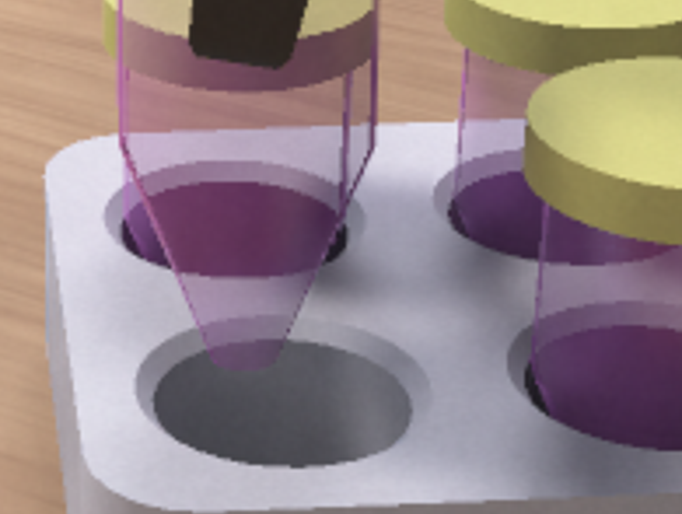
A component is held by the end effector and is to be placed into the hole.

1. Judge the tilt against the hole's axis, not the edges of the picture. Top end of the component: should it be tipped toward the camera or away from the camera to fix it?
toward
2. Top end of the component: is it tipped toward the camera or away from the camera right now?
away
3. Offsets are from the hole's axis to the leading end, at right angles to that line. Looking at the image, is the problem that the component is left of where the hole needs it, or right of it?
It's left of it.
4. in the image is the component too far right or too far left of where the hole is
too far left
